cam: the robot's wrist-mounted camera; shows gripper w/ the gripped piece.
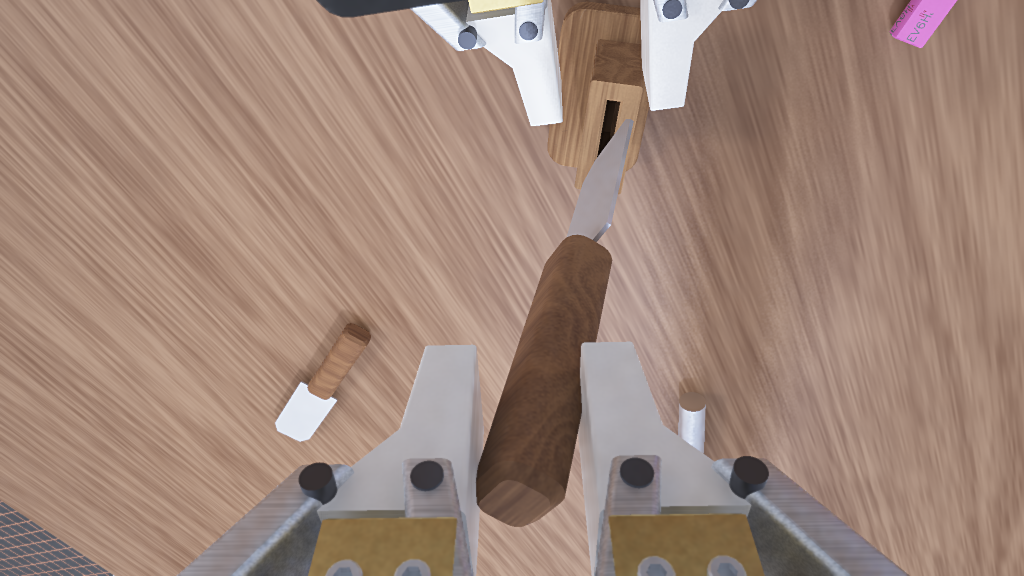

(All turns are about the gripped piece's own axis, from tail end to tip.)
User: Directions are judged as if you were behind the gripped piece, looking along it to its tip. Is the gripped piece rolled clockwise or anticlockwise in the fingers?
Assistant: clockwise

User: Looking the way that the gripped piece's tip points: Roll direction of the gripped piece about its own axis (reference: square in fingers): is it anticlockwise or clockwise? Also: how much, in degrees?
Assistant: clockwise, 30.2 degrees

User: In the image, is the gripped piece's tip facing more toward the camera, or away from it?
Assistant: away

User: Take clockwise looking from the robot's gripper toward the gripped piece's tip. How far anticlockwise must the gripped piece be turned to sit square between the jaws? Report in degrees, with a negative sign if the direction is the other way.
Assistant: 30.2
